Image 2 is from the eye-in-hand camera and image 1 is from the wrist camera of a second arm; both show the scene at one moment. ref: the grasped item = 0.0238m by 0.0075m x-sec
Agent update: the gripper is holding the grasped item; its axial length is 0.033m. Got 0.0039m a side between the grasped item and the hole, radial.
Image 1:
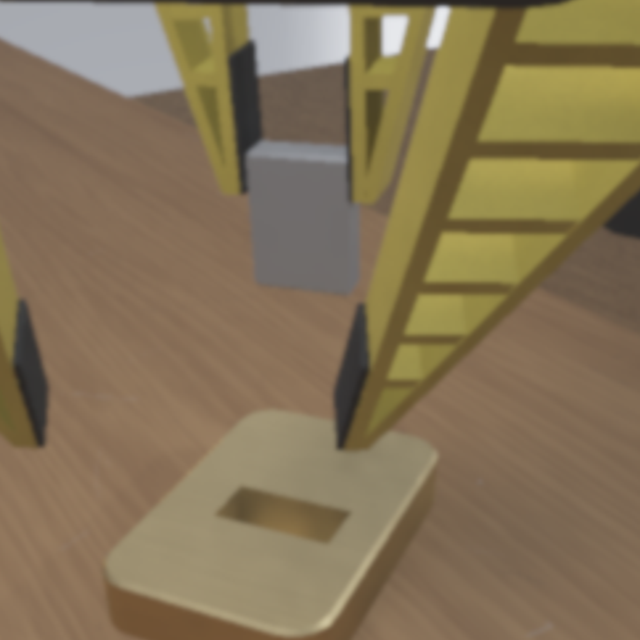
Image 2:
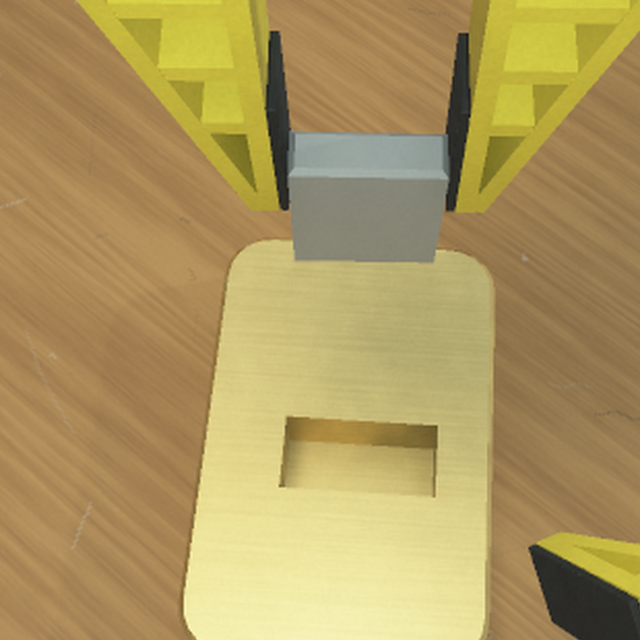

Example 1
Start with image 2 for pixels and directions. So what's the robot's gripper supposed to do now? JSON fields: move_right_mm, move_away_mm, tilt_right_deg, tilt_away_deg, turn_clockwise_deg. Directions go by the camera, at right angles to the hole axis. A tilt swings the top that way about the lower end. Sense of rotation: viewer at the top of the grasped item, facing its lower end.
{"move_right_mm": -0.3, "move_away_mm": -18.6, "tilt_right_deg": -1, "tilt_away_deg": 6, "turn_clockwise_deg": 3}
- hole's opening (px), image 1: [282, 513]
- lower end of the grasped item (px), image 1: [307, 285]
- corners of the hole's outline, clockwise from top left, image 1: [240, 485], [351, 511], [328, 544], [213, 515]
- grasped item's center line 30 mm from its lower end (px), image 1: [302, 162]
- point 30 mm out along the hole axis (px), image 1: [279, 410]
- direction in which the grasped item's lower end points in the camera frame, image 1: [0.10, 0.78, 0.62]
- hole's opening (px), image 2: [359, 456]
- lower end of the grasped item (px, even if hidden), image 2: [364, 244]
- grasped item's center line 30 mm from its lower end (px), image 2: [368, 162]
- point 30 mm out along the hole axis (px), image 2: [360, 399]
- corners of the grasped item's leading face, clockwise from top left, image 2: [301, 228], [427, 230], [427, 259], [300, 257]
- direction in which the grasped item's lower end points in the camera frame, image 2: [-0.03, 0.40, 0.92]
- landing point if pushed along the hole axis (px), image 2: [362, 372]
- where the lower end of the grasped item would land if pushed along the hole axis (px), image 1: [309, 477]
